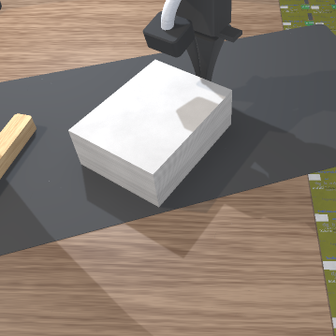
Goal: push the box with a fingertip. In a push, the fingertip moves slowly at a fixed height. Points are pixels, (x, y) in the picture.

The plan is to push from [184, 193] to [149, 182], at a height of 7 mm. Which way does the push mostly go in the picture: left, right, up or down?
left

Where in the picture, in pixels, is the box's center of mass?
[156, 127]

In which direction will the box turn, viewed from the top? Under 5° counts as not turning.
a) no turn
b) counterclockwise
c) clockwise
c
